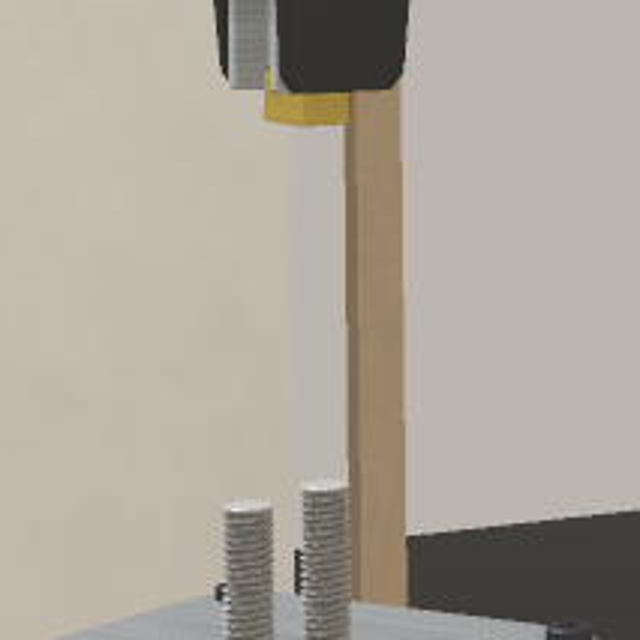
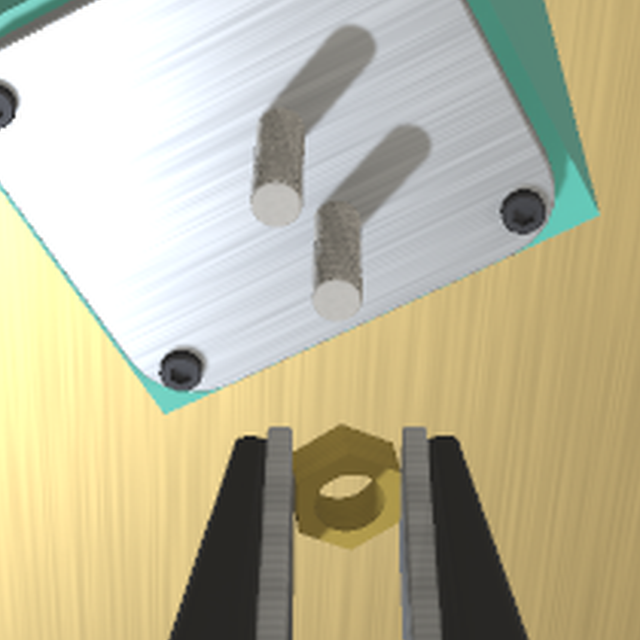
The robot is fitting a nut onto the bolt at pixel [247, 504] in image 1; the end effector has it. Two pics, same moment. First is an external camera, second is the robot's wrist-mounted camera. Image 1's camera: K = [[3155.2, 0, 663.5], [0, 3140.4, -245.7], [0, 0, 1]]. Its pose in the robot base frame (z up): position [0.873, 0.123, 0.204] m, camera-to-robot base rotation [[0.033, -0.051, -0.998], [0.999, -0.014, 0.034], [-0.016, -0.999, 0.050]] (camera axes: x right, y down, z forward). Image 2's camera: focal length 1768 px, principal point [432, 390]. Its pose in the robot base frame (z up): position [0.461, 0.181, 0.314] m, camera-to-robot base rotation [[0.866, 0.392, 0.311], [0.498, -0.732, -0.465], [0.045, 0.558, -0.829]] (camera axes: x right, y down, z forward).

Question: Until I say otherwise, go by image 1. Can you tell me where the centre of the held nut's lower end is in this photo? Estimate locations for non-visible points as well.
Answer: [307, 118]

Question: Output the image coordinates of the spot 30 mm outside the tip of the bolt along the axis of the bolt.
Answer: [245, 238]

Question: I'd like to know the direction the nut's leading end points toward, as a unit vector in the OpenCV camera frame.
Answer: [-0.05, 1.00, 0.08]

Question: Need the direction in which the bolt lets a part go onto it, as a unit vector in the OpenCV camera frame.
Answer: [0.02, 1.00, -0.05]

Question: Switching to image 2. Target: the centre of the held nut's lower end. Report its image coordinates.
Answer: [341, 470]

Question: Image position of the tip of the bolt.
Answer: [337, 301]

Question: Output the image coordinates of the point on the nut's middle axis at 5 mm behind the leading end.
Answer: [349, 502]

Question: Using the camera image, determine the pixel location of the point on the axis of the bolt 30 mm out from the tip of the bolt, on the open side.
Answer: [337, 452]

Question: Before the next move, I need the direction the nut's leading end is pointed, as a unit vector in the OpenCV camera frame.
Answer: [-0.19, -0.56, 0.81]

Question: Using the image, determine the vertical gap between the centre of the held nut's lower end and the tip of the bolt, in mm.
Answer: 43.3

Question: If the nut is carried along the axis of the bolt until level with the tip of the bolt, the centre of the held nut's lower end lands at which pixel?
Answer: [340, 243]

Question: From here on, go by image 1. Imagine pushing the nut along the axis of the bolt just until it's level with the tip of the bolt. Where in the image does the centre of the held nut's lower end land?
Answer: [311, 498]

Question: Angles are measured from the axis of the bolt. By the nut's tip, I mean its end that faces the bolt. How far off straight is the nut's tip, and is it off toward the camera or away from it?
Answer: 8°, away from the camera

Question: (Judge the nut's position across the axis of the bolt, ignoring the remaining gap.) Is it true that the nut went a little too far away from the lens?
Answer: Yes

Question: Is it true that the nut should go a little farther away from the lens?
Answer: No

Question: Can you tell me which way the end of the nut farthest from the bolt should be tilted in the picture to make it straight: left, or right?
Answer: Left

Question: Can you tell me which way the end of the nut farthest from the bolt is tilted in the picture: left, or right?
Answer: Right
